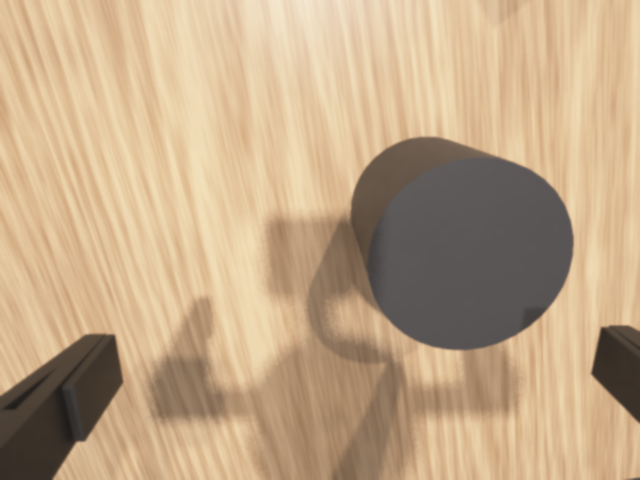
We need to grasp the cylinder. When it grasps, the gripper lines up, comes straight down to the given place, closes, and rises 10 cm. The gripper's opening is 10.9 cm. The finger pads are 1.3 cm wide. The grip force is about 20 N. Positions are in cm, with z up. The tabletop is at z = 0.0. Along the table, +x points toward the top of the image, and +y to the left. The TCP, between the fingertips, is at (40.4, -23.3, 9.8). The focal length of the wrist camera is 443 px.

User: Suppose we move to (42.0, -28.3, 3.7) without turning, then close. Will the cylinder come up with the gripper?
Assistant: Yes.
